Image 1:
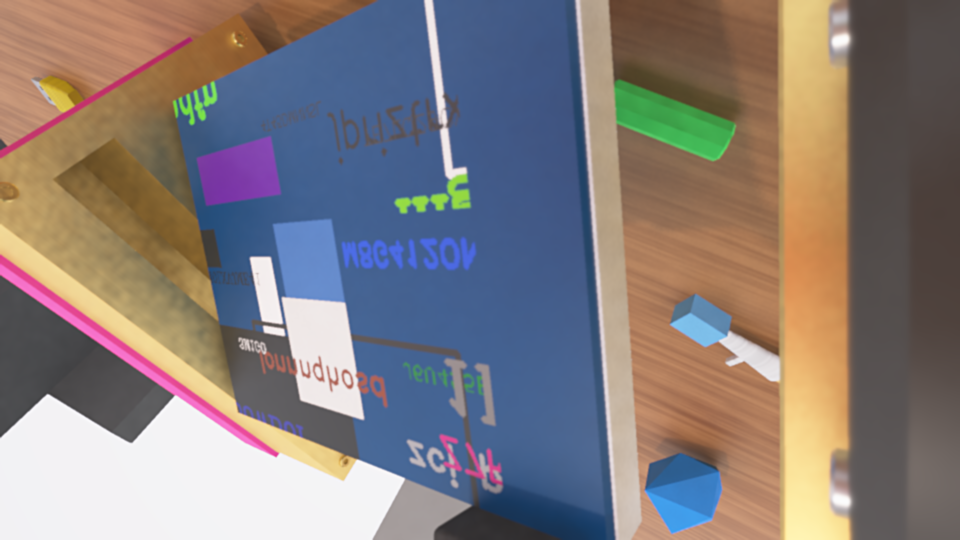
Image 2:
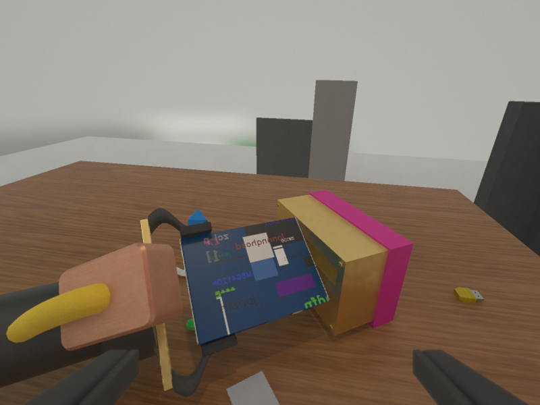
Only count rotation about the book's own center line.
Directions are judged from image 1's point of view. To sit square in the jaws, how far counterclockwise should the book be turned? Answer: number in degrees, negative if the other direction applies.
-10

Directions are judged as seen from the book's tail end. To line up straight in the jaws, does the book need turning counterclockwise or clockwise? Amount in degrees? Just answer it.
10° clockwise

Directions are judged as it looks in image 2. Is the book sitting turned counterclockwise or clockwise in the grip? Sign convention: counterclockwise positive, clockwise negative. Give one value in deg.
10

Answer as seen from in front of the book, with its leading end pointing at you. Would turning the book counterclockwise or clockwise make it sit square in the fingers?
counterclockwise
